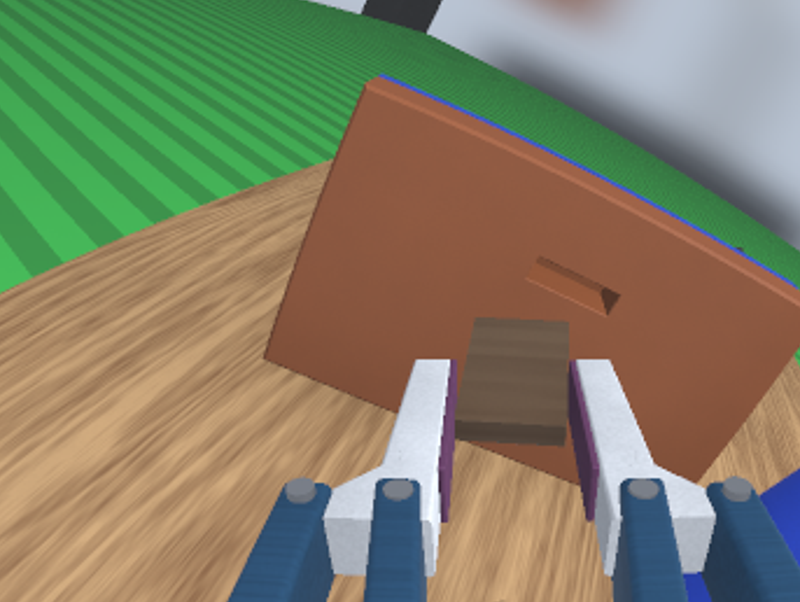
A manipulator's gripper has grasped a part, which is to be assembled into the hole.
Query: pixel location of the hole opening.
(573, 286)

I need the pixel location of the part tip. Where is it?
(521, 328)

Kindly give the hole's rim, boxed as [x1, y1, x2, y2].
[526, 256, 619, 316]

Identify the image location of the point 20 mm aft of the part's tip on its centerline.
(516, 379)

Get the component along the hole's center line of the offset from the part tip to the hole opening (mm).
9.2 mm

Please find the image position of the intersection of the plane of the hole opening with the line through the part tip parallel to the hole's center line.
(521, 312)

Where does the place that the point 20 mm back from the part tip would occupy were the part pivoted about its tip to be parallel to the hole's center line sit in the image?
(523, 369)

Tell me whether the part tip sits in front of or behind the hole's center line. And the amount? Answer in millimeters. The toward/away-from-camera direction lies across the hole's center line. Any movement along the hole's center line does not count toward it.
behind, 5.3 mm

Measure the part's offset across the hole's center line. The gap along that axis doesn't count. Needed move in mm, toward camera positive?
5.3 mm

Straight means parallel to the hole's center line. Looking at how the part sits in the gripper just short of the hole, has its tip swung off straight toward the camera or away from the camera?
Its tip has swung 7° toward the camera.

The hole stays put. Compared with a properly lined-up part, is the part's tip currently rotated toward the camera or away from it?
The tip is rotated 7° toward the camera.

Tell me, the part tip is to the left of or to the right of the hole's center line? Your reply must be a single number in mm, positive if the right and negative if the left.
-14.0

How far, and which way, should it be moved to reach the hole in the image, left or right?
14.0 mm right

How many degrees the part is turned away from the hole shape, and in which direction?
25° counterclockwise

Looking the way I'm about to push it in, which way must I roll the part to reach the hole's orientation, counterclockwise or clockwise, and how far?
Clockwise, 25°.

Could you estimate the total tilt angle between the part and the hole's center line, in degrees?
9 degrees
